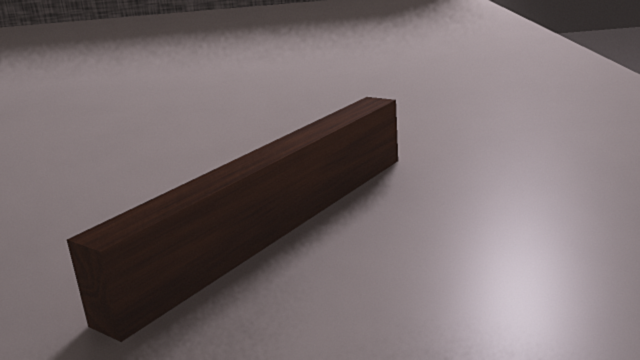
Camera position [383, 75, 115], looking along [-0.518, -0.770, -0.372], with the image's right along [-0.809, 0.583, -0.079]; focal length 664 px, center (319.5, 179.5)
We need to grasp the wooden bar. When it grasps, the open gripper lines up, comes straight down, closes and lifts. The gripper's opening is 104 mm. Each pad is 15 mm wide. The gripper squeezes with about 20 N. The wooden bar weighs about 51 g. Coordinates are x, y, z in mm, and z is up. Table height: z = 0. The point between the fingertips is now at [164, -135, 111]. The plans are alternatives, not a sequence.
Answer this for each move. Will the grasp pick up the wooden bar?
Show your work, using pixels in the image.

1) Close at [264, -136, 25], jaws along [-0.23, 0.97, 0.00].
Open fingertips: [185, 147] and [377, 195]
Their height above the table: 25 mm
Way in: clear.
The fingers overlap it by 6 mm from their tips.
Width at the pads: 17 mm
Once gripped, the pads press on it head-on.
Weight: about 51 g
Center of mass: [272, 190], 0 mm horizontally from the middle of where it's gripped
The pads can hold that.
Answer: Yes

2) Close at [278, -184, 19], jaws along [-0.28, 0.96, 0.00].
Open fingertips: [114, 146] and [274, 183]
Their height above the table: 19 mm
Way in: a finger hits the wooden bar at [280, 150].
Answer: No

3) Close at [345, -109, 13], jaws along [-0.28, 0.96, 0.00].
Open fingertips: [4, 258] and [211, 357]
Their height above the table: 13 mm
Way in: clear.
The fingers overlap it by 18 mm from their tips.
Width at the pads: 16 mm
Once gripped, the pads press on it head-on.
Weight: about 51 g
Center of mass: [272, 190], 83 mm horizontally from the middle of where it's gripped
The pads can hold that.
Answer: Yes

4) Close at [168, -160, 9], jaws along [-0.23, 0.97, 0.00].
Open fingertips: [330, 120] and [507, 150]
Their height above the table: 9 mm
Way in: clear.
Between the pads: nothing. They close 7 mm to the side of it.
Answer: No

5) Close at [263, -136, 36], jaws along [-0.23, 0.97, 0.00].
Open fingertips: [182, 121] and [377, 163]
Their height above the table: 36 mm
Way in: clear.
Between the pads: nothing. They close 5 mm short of it.
Answer: No
